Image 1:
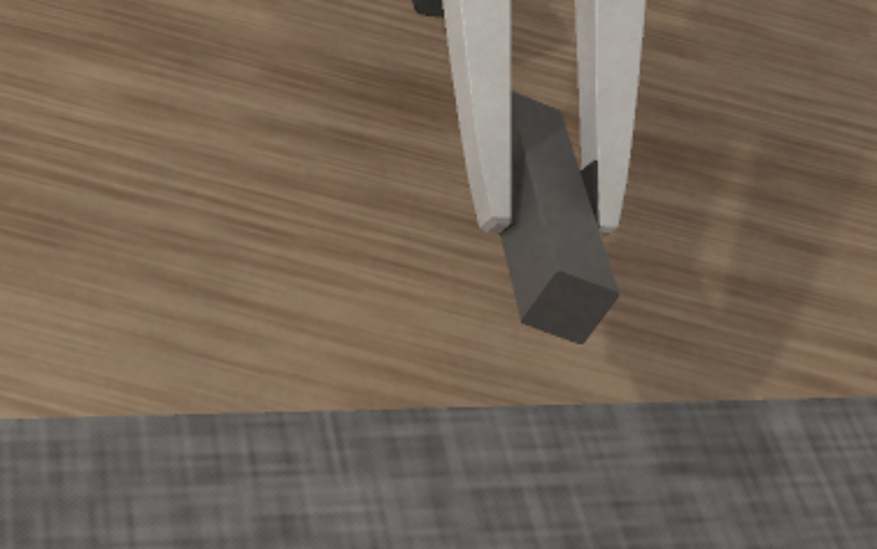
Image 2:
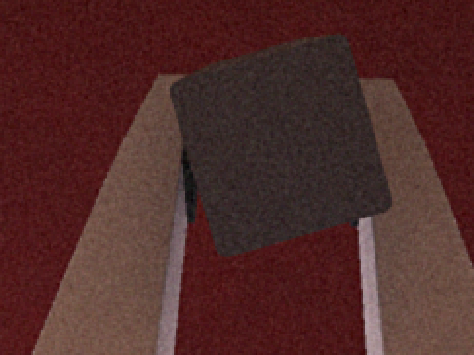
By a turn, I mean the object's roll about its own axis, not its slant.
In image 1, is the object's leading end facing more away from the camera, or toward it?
toward

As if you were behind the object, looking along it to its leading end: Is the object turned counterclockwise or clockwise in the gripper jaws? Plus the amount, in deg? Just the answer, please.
counterclockwise, 17.2 degrees

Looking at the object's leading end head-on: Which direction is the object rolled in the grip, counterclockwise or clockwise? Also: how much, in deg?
clockwise, 17.2 degrees

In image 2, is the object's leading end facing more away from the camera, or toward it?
away

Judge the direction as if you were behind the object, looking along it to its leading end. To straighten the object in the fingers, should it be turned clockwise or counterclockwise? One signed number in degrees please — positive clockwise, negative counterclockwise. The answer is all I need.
17.2
